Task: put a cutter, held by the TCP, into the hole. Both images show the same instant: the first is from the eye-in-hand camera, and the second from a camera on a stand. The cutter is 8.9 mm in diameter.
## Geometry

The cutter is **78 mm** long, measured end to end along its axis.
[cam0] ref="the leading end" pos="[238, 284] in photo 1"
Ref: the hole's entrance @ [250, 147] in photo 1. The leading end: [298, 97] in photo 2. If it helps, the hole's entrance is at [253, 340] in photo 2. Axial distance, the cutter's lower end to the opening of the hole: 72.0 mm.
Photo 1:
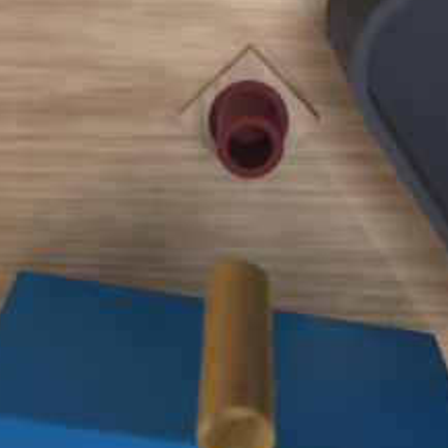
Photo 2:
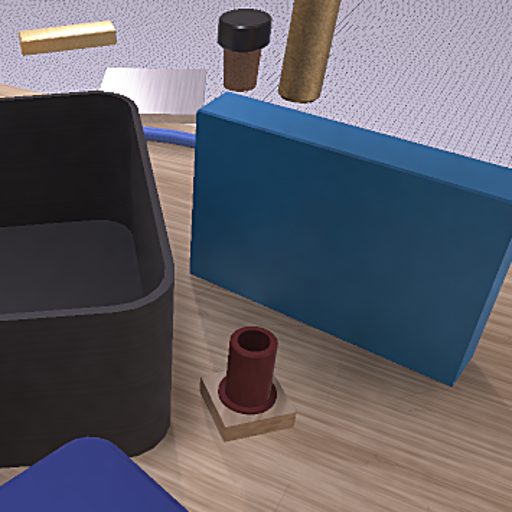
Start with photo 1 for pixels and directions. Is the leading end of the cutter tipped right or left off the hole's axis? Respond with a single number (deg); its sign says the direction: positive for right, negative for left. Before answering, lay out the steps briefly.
Leading end at [238, 284]
30 mm back along its center line: [235, 416]
If it were straight, that would be at [240, 384]
The difference has a component of 6.2 px left
At about 8.57 px/mm, that's 6.2 / 8.57 = 0.7 mm
Its rear end leans asin(0.7 / 30) = 1° that way, so its leading end points right
=> 1
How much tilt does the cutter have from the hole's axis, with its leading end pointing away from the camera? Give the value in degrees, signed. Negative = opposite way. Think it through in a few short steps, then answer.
Leading end at [238, 284]
30 mm back along its center line: [235, 416]
If it were straight, that would be at [240, 384]
The difference has a component of 32.6 px away from the camera
At about 7.68 px/mm, that's 32.6 / 7.68 = 4.2 mm
Its rear end leans asin(4.2 / 30) = 8° that way, so its leading end points towards the camera
=> -8
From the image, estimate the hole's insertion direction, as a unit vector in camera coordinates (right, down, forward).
[-0.03, -0.30, 0.95]
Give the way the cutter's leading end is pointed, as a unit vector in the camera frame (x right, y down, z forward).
[-0.01, -0.44, 0.90]
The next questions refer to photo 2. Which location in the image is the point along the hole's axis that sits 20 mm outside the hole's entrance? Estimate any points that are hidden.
[261, 284]
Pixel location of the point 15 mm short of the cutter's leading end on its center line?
[312, 23]
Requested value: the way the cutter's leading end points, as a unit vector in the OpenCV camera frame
[-0.03, 0.81, 0.59]
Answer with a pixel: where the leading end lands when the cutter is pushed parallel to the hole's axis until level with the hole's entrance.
[262, 345]
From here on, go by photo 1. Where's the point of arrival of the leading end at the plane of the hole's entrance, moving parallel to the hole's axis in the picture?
[235, 143]
